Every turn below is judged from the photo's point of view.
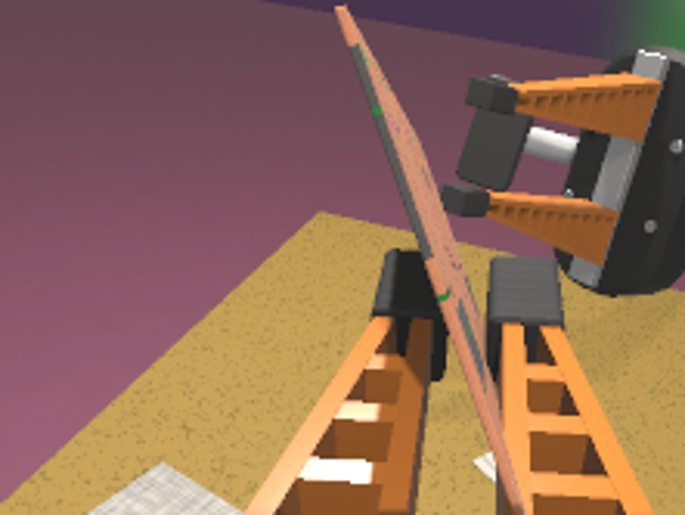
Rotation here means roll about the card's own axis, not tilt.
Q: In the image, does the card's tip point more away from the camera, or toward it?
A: Away
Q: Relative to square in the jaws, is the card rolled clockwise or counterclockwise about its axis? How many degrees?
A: Counterclockwise, 23°
